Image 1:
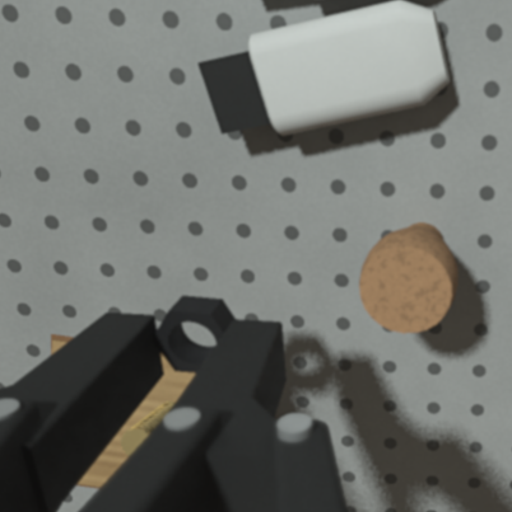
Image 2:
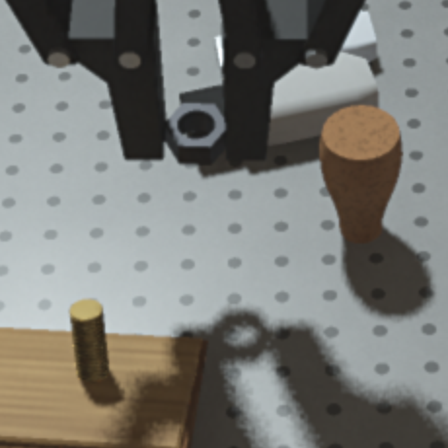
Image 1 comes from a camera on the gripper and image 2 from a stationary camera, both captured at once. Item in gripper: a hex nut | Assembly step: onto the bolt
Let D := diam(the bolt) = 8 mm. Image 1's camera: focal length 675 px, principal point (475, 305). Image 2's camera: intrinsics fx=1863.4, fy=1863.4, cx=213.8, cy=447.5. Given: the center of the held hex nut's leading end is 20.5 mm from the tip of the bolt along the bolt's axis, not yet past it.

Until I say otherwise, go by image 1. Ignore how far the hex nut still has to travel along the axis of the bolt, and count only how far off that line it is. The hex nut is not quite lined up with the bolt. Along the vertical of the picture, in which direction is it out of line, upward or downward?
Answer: Upward
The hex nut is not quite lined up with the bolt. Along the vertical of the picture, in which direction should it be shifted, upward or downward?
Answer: Downward
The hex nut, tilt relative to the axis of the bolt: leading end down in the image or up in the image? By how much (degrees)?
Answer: Up, 14°
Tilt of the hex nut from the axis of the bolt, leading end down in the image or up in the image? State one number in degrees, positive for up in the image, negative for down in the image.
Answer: 14
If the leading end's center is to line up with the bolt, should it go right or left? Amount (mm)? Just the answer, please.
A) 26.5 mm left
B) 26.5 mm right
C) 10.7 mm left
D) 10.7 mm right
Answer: A
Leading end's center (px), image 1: (205, 326)
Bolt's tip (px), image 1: (136, 444)
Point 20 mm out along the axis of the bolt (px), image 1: (88, 483)
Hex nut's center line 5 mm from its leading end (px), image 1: (195, 338)
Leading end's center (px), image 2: (197, 144)
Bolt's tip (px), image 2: (86, 308)
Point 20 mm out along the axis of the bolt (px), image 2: (78, 237)
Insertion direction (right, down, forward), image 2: [0.04, 0.73, 0.69]
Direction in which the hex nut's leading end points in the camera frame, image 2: [0.03, 0.53, 0.85]
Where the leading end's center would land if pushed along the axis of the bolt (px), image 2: (201, 216)
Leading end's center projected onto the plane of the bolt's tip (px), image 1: (241, 305)
